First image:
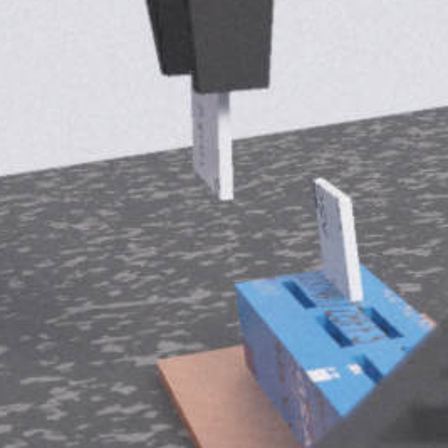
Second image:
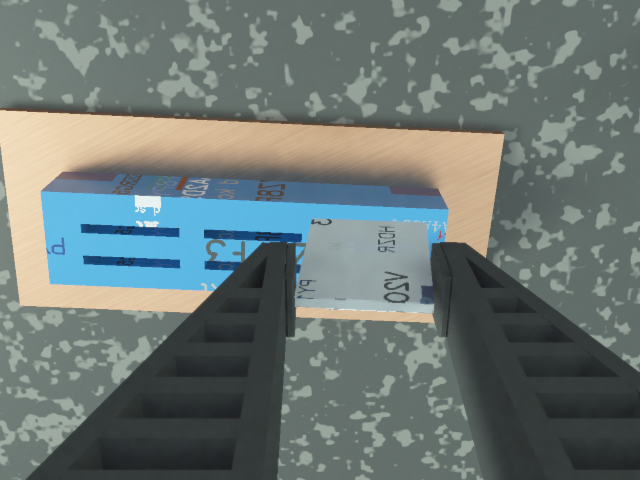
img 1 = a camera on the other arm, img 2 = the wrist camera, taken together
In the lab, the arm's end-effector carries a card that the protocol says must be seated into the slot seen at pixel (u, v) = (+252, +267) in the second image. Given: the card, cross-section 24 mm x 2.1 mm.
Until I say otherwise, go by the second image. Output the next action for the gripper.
Tilt the card's back end 5.4° to the right and 5.1° nearer to the camera, pivoting on its leading end. Roll it 2.8° clockwise, as seen from its back end. Shift the card 26.5 mm to the left and 21.7 mm further from the camera. Then slide it straight in.
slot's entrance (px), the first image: (380, 322)
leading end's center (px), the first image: (212, 184)
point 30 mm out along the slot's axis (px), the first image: (360, 154)
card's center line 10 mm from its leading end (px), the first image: (210, 130)
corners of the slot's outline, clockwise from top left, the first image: (358, 308), (371, 306), (404, 336), (390, 339)
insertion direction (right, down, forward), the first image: [0.08, 0.97, 0.23]
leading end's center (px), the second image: (368, 224)
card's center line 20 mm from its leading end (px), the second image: (365, 271)
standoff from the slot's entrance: 24.0 mm
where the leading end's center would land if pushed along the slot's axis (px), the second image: (361, 188)
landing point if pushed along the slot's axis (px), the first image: (230, 311)

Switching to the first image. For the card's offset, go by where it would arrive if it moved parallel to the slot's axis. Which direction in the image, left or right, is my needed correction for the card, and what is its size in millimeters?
Right, 26.1 mm

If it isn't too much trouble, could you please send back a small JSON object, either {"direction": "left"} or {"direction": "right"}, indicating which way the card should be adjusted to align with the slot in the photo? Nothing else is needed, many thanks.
{"direction": "right"}

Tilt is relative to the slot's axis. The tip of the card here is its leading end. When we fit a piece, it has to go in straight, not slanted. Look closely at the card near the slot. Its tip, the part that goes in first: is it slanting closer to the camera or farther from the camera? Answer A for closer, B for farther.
B

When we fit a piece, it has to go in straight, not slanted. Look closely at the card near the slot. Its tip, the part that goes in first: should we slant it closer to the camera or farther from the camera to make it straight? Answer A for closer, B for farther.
A
